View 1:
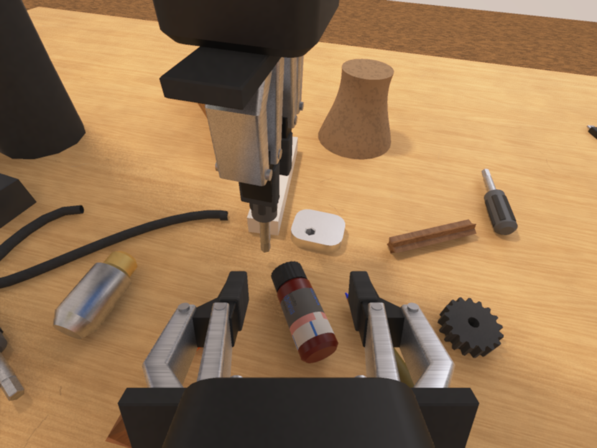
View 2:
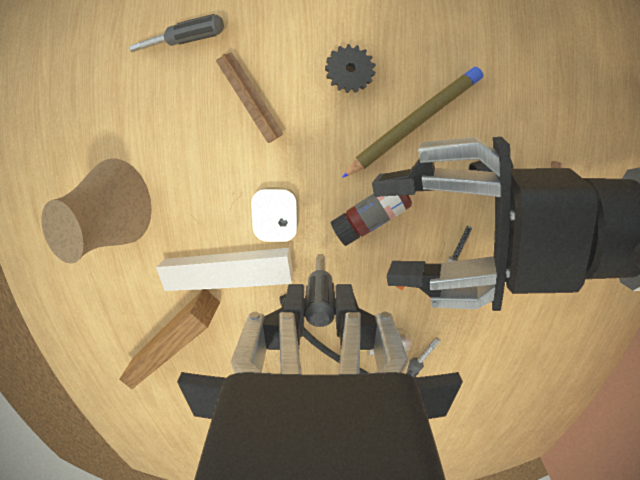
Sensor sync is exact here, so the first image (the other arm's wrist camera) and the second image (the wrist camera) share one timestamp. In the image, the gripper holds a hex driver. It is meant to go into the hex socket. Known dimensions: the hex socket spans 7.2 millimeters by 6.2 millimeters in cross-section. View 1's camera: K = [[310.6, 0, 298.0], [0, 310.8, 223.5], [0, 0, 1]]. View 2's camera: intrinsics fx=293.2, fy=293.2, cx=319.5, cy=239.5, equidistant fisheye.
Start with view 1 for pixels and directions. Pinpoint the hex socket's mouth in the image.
[310, 231]
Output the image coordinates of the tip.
[265, 249]
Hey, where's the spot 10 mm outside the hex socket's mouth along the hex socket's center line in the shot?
[311, 221]
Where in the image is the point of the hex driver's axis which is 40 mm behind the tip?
[264, 207]
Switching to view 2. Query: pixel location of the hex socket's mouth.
[282, 222]
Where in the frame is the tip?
[320, 257]
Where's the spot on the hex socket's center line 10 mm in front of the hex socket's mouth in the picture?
[281, 227]
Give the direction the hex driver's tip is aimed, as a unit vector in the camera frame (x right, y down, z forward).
[0.01, -0.37, 0.93]
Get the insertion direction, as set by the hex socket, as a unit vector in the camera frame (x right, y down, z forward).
[0.00, -0.39, 0.92]
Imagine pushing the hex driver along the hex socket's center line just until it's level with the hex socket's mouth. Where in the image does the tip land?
[320, 255]
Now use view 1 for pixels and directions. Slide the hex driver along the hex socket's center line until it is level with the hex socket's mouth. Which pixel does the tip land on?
[265, 252]
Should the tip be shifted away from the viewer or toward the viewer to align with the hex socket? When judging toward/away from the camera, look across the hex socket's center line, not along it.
away
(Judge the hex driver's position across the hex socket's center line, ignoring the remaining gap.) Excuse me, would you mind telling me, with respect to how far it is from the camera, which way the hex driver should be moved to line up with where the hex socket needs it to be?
Farther from the camera
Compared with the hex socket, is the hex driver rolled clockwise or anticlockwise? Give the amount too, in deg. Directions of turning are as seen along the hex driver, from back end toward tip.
anticlockwise, 1.2°
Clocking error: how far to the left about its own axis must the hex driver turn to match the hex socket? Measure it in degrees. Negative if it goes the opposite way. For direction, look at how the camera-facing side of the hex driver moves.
+1.2
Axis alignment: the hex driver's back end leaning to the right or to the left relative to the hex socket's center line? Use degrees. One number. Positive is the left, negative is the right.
-1.1
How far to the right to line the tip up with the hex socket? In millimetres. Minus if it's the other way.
+31.3
